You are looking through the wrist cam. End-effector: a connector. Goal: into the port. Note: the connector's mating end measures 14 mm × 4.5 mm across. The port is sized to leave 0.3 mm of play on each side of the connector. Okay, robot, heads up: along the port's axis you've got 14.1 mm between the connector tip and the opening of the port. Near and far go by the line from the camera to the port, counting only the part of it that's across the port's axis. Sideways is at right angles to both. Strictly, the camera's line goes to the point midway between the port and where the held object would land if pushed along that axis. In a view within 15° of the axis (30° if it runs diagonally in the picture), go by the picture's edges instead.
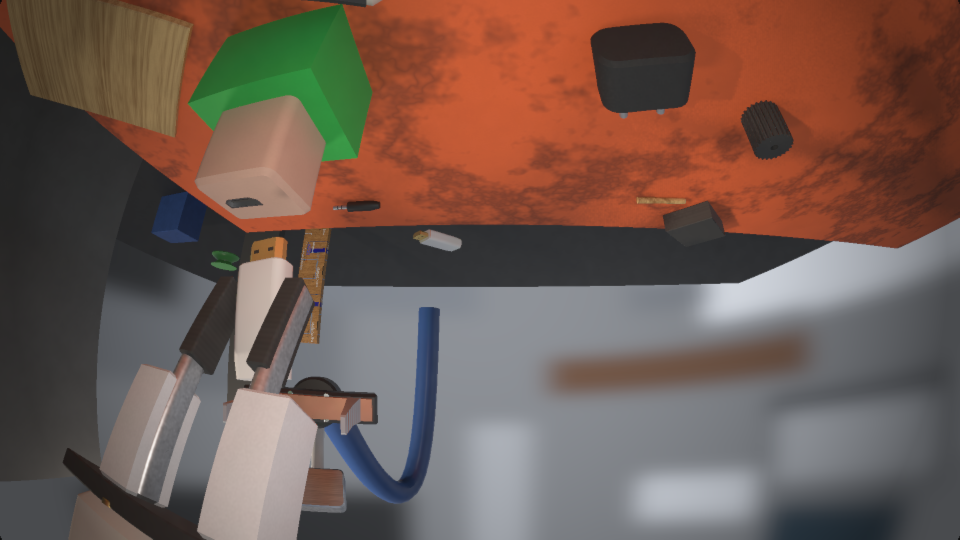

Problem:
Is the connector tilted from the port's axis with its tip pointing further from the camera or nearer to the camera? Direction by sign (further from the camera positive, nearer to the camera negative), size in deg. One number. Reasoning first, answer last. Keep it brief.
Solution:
If it were straight, the connector would be seen about 73° from end-on
It's seen about 64° from end-on
Its back end leans 73 - 64 = 9° nearer to the camera, so its tip points further from the camera
Final answer: 9
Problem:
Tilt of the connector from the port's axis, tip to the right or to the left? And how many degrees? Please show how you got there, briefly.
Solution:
Tip at (268, 241)
20 mm back along its center line: (263, 296)
If it were straight, that would be at (259, 298)
The difference has a component of 3.8 px to the right
At about 2.85 px/mm, that's 3.8 / 2.85 = 1.3 mm
Its back end leans asin(1.3 / 20) = 4° that way, so its tip points to the left
Final answer: 4° left
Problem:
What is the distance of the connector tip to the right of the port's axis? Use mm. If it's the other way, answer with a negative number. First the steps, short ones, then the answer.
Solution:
Tip at (268, 241), port at (242, 202)
Gap along the axis ≈ 14.1 mm
Pushed straight in, it lands at (275, 205)
Its miss has a component of 33.3 px to the right
Scale that way ≈ 2.56 px/mm
Offset = 33.3 / 2.56 = 13.0 mm
Final answer: 13.0
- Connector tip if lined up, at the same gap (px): (233, 238)
